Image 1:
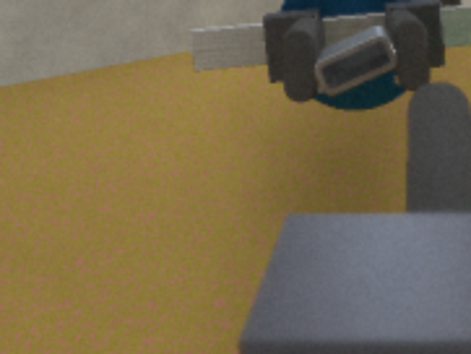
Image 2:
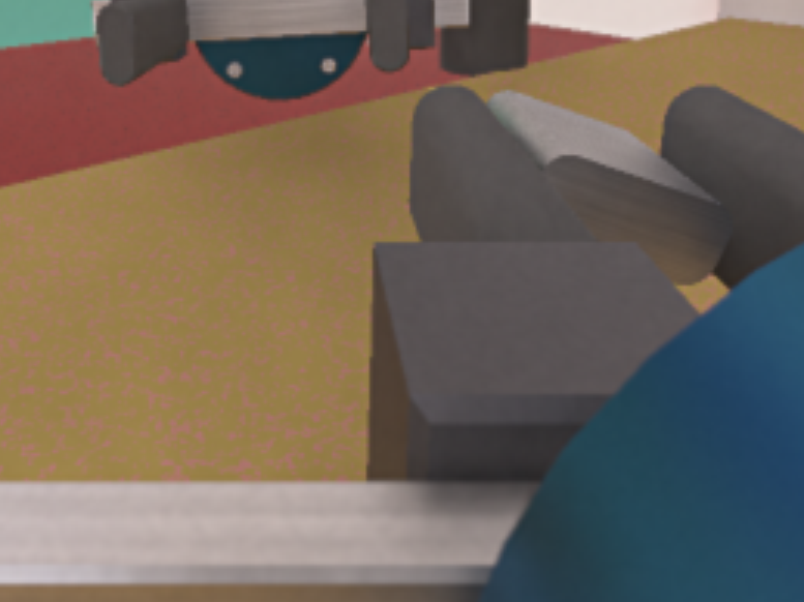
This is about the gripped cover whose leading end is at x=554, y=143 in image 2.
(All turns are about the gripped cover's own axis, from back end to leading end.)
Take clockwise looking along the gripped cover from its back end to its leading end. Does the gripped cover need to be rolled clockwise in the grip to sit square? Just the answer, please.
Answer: No
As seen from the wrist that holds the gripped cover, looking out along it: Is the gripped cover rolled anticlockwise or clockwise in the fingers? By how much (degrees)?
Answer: 19° clockwise
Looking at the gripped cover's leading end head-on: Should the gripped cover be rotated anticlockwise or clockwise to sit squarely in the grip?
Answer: Clockwise
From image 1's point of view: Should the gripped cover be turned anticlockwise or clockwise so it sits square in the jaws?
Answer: Clockwise
